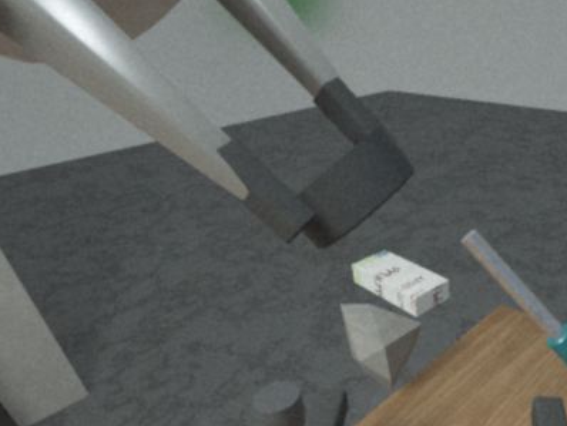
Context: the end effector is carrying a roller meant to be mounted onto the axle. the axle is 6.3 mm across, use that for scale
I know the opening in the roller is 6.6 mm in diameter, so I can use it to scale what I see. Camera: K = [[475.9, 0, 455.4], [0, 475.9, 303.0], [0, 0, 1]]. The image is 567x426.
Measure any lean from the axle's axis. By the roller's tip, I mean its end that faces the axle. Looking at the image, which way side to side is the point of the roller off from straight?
Left
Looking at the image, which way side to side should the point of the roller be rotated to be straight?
Right
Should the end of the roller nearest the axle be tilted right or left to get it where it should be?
right
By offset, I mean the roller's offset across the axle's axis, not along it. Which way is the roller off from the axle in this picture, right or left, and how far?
Left, 17.9 mm
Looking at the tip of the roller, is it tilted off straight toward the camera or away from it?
Away
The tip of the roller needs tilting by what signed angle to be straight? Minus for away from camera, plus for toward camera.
+4°
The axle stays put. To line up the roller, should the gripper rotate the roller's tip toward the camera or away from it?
Rotate the tip 4° toward the camera.
